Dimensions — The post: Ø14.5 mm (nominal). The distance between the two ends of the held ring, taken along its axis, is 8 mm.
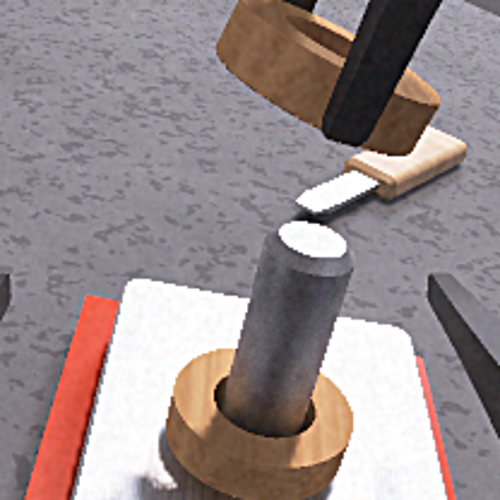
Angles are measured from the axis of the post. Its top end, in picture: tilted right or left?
right
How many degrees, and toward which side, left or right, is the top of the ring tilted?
13 degrees, right
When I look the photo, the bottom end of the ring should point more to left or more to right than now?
right
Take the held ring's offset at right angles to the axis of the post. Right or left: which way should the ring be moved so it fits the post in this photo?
right
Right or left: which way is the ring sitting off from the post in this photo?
left
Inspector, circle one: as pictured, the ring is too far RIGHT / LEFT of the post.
Left
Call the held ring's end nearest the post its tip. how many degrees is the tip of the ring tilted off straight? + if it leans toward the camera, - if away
+6°
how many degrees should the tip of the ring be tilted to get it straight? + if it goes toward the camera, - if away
-6°
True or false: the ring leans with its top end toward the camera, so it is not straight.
False
